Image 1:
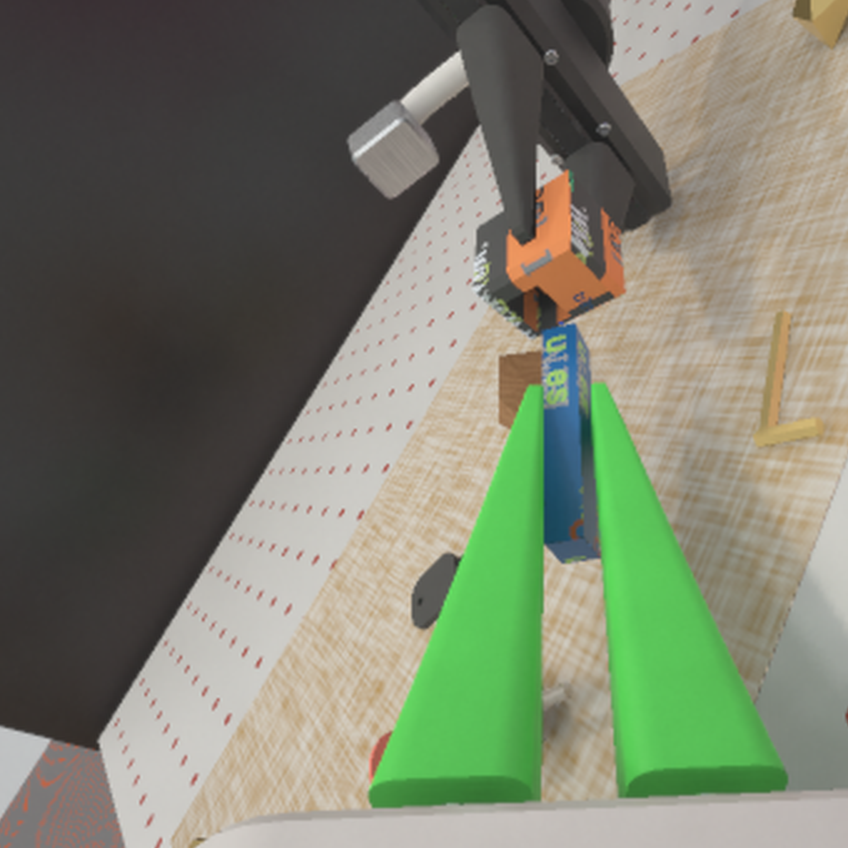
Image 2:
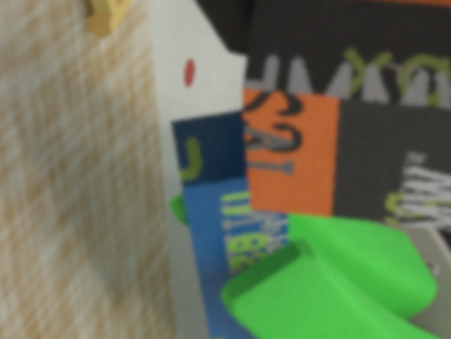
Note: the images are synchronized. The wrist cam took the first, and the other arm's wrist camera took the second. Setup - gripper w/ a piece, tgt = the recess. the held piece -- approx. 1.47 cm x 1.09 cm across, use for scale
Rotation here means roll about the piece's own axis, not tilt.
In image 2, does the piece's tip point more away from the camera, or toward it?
toward
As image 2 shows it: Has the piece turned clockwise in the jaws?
yes
